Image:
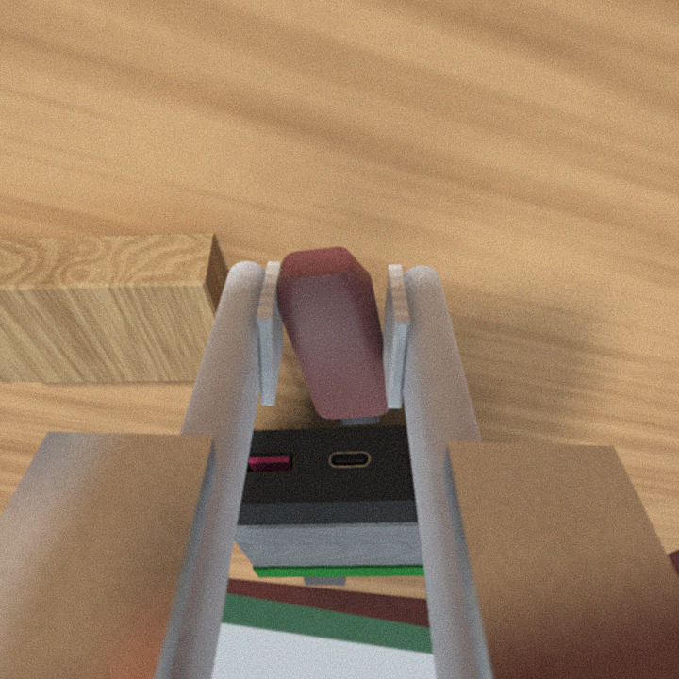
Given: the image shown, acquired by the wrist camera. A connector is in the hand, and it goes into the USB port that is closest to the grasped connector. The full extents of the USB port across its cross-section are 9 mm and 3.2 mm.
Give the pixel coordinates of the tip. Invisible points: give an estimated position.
x=360, y=419

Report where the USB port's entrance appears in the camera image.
x=349, y=459

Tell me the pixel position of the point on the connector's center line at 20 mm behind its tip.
x=343, y=360

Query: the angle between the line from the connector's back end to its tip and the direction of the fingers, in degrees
72

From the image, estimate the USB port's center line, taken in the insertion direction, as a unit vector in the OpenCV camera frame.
[0.13, 0.56, 0.82]

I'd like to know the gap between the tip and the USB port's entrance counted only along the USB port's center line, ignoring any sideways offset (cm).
2.57

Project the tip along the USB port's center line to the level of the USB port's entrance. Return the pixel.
x=369, y=472

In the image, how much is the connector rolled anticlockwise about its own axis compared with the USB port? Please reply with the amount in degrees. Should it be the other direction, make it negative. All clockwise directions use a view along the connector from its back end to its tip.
0

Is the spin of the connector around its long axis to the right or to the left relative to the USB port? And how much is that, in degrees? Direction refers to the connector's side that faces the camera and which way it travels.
0°

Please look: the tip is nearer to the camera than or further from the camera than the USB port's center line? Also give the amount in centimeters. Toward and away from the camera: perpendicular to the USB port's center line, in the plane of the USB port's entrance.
0.41 cm nearer

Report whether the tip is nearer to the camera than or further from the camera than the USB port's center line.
nearer

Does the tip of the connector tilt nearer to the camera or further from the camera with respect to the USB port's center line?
nearer

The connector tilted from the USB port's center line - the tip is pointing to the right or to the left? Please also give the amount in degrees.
3° right

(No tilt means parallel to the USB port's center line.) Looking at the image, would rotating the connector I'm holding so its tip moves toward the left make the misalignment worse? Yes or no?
No

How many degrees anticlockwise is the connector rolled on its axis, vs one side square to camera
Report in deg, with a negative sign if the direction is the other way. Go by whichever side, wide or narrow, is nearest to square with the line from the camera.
-13
